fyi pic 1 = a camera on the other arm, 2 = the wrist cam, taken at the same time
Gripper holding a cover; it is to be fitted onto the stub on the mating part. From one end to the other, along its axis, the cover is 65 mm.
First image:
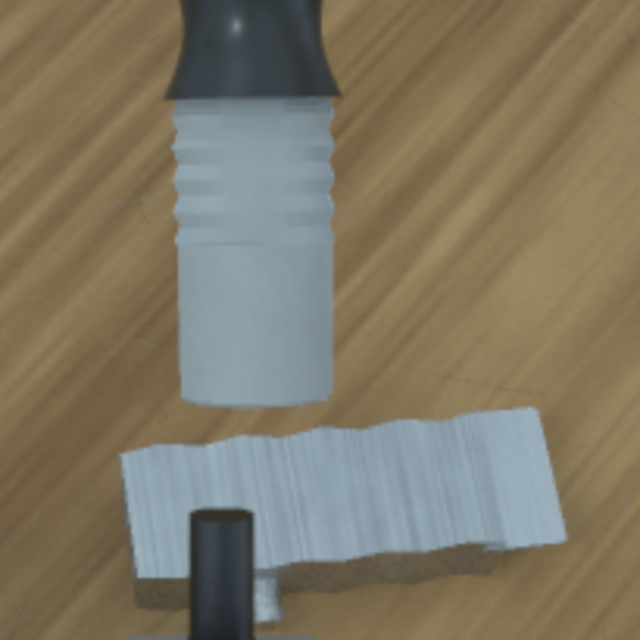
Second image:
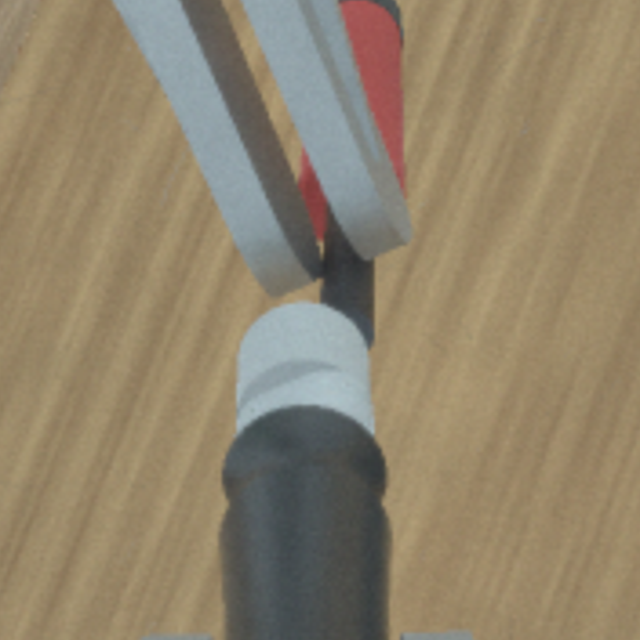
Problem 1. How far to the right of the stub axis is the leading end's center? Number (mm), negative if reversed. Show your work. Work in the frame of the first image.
Leading end at (256, 398), stub at (221, 514)
Gap along the axis ≈ 9.6 mm
Pushed straight on, it lands at (255, 523)
Its miss has a component of 34.3 px right
Scale that way ≈ 13.1 px/mm
Offset = 34.3 / 13.1 = 2.6 mm
So: 2.6
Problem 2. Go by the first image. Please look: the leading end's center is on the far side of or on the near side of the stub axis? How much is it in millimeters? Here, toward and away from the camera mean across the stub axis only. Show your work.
The first image: leading end at (256, 398), stub at (221, 514)
The second image: leading end at (303, 360), stub at (346, 335)
Let g be the gap along the axis, d the offset away from the first image's camera, and s the offset to the right in the first image
s ≈ 2.6 mm
In the first image it looks 8.6 mm out along the axis: 0.97 g + 0.23 d = 8.6
In the second image it looks 2.3 mm out along the axis: 0.39 g + 0.83 d + 0.4 s = 2.3
Solving: g = 9.6 mm, d = -3.0 mm
So: near side, 3.0 mm
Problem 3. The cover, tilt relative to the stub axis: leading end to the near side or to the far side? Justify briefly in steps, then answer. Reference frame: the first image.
If it were straight, the cover would be seen about 80° from end-on
It's seen about 83° from end-on
Its tail end leans 83 - 80 = 3° to the far side, so its leading end points to the near side
So: near side
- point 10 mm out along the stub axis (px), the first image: (221, 385)
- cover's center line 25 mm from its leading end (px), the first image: (251, 45)
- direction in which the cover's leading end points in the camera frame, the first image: [0.02, 0.96, 0.27]
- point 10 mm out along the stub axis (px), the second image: (344, 380)
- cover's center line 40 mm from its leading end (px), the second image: (306, 602)
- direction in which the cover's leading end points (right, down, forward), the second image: [-0.02, -0.55, 0.84]
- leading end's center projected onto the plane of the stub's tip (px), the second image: (306, 318)
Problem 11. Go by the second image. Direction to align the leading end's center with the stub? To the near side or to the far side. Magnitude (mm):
far side, 1.4 mm
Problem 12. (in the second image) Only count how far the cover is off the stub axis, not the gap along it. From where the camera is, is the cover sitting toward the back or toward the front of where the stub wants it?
front
